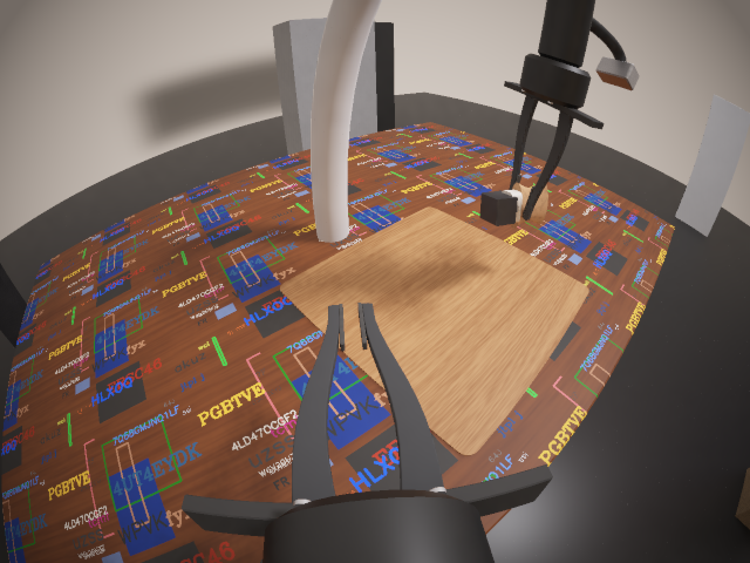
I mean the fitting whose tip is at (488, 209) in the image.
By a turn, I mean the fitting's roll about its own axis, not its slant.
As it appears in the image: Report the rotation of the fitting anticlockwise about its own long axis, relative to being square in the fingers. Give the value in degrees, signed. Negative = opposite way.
17
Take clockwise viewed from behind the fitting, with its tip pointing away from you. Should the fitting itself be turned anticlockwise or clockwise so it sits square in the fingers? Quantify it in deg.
17° anticlockwise
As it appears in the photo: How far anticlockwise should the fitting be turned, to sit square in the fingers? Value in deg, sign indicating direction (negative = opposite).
-17
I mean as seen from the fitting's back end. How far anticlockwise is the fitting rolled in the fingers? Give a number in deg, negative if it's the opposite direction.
-17
